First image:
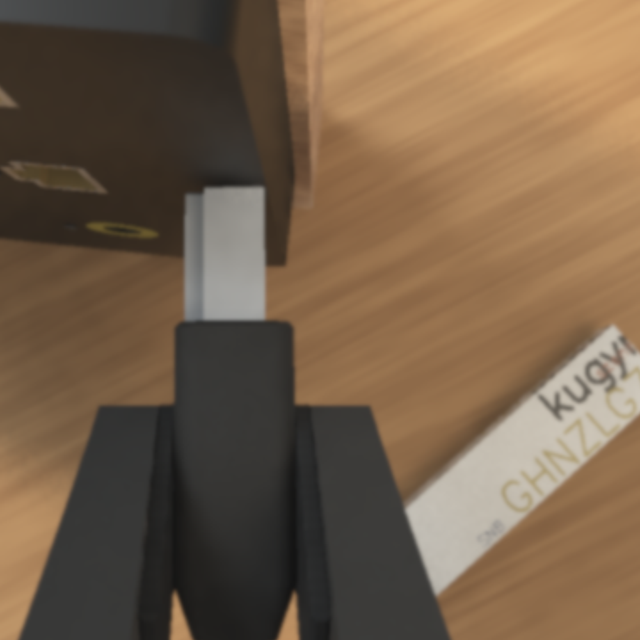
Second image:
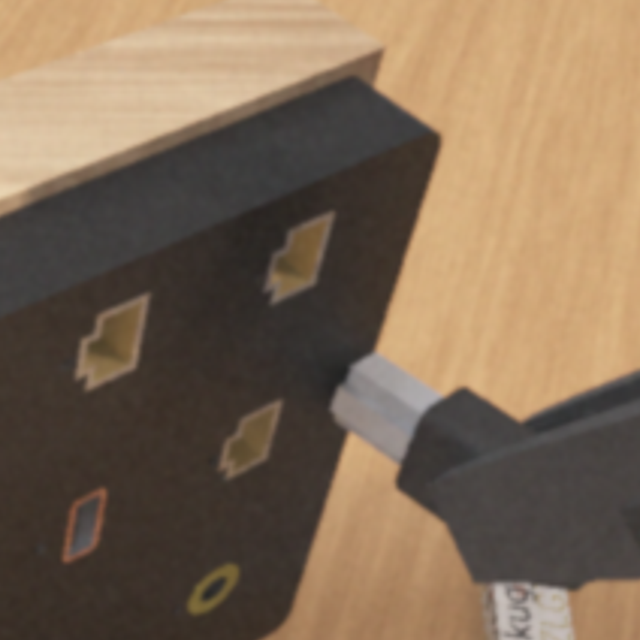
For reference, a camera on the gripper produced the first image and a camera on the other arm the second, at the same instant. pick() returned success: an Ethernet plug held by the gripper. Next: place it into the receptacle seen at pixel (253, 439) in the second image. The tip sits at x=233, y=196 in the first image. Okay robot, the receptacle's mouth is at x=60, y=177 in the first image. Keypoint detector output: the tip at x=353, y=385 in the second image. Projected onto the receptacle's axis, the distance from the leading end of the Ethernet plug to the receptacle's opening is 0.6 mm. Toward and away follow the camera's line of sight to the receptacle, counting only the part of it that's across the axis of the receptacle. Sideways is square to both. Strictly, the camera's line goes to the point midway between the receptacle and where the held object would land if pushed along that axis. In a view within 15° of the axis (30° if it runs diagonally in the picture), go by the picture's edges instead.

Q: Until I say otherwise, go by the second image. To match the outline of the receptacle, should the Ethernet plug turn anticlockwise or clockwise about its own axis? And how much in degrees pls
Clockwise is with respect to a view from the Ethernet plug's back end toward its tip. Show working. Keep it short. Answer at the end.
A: Across its tip, its midline runs from x=344, y=411 to x=363, y=358
Matched to the receptacle, that would run from x=346, y=410 to x=361, y=359
So it's rolled about 5° clockwise
Answer: anticlockwise, 5 degrees
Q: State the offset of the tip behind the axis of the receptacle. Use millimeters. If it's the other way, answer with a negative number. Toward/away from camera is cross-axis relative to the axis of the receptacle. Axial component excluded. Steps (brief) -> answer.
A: The second image: tip at x=353, y=385, receptacle at x=253, y=439
The first image: tip at x=233, y=196, receptacle at x=60, y=177
Let g be the gap along the axis, d the offset away from the second image's camera, and s the offset downward in the second image
s ≈ -17.2 mm
In the second image it looks 5.8 mm out along the axis: 0.9 g + 0.43 d + 0.01 s = 5.8
In the first image it looks 19.9 mm across the axis (right is positive): 0.85 d - 0.53 s = 19.9
Solving: g = 0.6 mm, d = 12.7 mm
Answer: 12.7
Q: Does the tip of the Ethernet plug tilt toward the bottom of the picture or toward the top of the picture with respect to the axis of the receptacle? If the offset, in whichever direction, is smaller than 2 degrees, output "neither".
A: down
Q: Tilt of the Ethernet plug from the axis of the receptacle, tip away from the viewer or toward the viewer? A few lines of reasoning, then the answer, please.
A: If it were straight, the Ethernet plug would be seen about 65° from end-on
It's seen about 70° from end-on
Its back end leans 70 - 65 = 5° away from the viewer, so its tip points toward the viewer
Answer: toward
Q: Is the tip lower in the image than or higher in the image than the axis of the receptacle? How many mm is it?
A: higher, 17.2 mm
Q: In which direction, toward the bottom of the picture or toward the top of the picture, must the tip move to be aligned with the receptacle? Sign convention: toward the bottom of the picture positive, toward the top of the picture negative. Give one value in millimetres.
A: 17.2
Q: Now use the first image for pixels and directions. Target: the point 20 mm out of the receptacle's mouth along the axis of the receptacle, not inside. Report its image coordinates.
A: x=35, y=344
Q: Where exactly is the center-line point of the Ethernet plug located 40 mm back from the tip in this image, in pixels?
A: x=234, y=559
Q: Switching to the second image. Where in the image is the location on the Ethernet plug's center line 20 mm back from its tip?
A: x=453, y=453
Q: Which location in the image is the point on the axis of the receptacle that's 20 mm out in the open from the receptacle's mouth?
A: x=341, y=519
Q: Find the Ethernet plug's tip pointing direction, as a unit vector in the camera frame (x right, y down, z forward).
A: [-0.65, -0.54, 0.53]
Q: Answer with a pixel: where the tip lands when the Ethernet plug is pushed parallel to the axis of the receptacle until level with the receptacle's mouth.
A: x=351, y=382
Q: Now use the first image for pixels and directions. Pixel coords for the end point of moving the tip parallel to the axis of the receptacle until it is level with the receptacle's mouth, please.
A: x=234, y=191
